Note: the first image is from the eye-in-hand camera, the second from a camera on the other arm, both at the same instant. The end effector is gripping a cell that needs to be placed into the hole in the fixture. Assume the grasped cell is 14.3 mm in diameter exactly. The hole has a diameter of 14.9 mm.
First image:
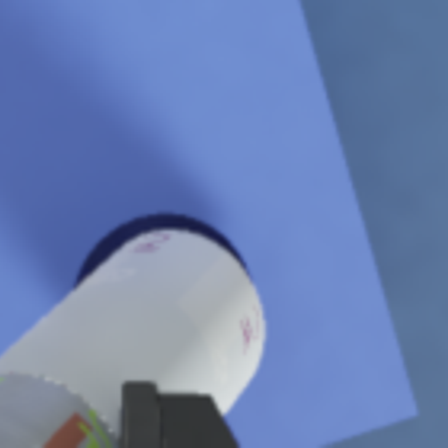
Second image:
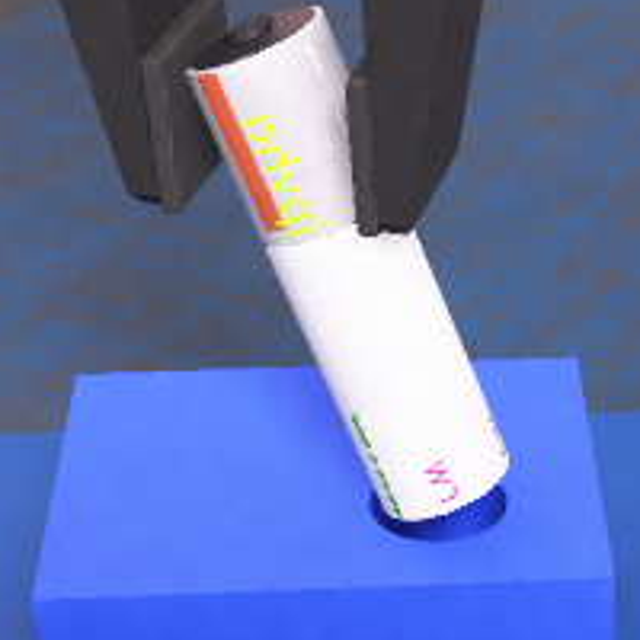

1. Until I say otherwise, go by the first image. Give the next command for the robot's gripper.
Tilt the cell's rear end 21 degrees right and 5 degrees farther from the camera, pivoting on its tip. Shift the cell 1.1 mm left. Then push it straight in.
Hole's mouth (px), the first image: (163, 304)
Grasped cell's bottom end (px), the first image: (179, 319)
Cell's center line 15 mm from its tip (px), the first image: (115, 388)
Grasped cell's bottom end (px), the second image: (447, 485)
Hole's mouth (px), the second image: (438, 502)
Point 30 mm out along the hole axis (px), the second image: (431, 245)
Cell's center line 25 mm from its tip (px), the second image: (355, 275)
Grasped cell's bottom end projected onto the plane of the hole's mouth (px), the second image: (447, 504)
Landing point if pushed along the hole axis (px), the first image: (177, 307)
